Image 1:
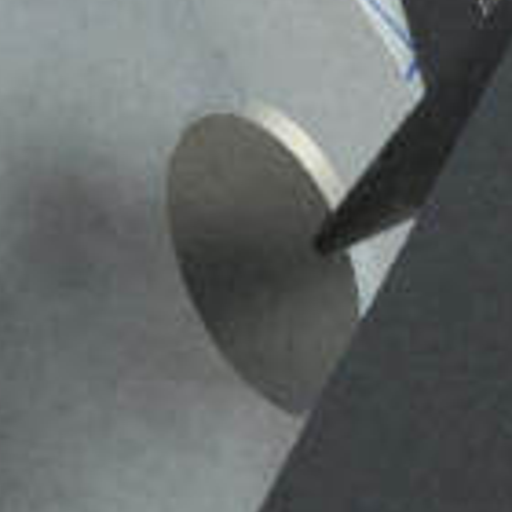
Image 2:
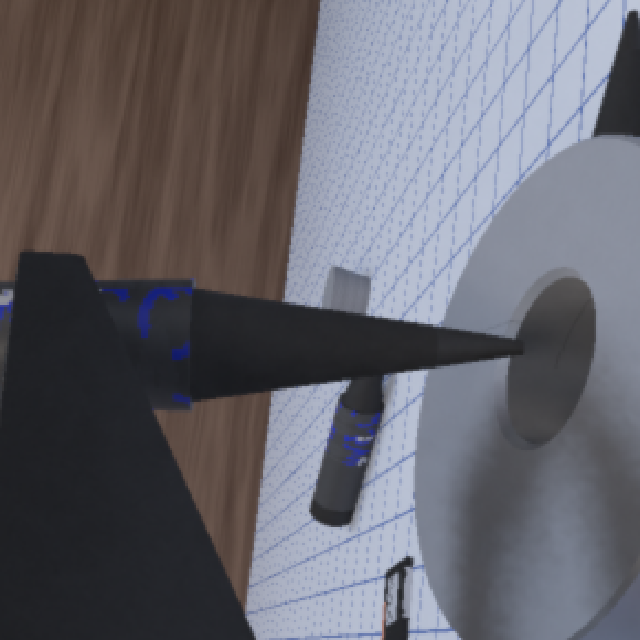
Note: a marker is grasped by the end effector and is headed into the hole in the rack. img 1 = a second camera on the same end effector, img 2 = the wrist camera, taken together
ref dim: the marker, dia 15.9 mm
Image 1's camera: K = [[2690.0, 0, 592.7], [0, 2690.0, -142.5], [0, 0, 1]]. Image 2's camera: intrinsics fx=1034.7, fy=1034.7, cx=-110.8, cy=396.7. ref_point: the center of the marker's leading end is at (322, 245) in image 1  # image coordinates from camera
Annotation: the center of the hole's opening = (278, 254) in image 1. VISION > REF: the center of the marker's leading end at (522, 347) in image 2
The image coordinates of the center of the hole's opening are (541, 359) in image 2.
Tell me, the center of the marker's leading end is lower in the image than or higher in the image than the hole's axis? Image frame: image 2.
Higher
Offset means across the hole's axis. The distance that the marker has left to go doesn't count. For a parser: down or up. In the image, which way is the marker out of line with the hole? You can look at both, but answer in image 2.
up
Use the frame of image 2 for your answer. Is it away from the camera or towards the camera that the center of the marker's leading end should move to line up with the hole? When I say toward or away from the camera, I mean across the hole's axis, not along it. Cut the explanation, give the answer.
Away
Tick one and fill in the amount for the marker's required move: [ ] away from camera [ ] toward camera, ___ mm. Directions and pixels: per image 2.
Away from camera, 0.6 mm
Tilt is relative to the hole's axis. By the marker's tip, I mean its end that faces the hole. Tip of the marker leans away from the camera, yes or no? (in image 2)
No
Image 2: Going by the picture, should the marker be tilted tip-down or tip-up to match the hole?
tip-down
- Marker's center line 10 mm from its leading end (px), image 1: (428, 161)
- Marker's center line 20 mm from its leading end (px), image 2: (322, 346)
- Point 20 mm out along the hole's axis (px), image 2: (352, 329)
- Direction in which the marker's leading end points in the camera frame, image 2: [0.94, 0.02, -0.34]
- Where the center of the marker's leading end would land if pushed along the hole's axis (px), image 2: (545, 351)
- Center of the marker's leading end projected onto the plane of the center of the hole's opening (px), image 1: (290, 259)
